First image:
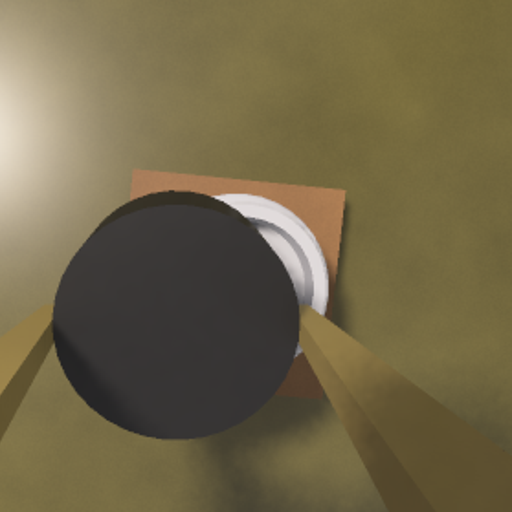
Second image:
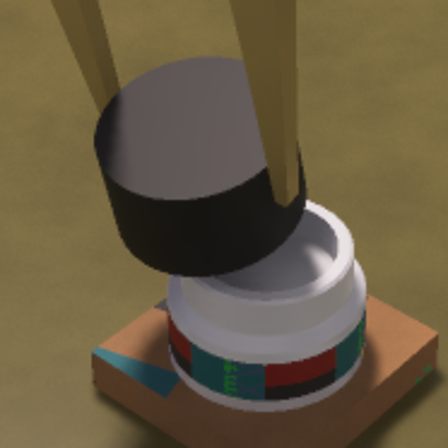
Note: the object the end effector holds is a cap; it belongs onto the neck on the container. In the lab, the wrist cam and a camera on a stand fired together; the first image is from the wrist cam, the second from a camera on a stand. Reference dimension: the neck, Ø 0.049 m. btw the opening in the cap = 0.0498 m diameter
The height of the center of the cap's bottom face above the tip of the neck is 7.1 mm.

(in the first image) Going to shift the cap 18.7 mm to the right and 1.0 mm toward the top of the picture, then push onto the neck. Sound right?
Not yet. Tilt the cap's tail end 13 degrees toward the top of the picture, pivoting on its leading end. Then make that move, and slide it straight on.
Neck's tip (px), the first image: (242,288)
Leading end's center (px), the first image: (176,293)
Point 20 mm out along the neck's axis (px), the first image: (252,290)
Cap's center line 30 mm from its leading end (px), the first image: (176,327)
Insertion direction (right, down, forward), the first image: [-0.02, -0.07, 1.00]
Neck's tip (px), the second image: (267,245)
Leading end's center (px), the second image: (211,203)
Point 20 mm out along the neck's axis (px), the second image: (267,188)
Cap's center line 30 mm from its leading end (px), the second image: (194,128)
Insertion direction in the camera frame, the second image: [-0.03, 0.87, 0.50]
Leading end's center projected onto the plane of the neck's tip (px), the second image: (212,223)
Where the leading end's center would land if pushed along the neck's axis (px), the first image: (175,292)
